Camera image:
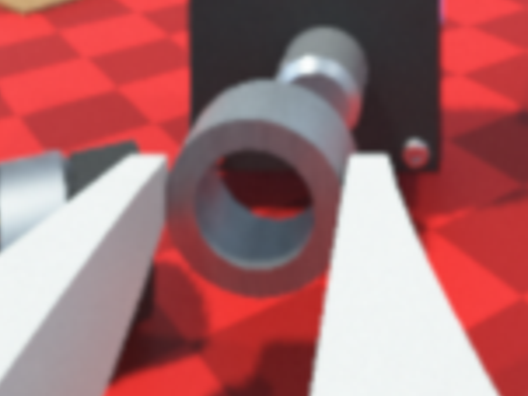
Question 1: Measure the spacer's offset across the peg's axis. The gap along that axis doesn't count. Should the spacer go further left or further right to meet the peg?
right
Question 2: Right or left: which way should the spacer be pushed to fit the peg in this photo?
It should be pushed to the right.
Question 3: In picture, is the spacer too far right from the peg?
No
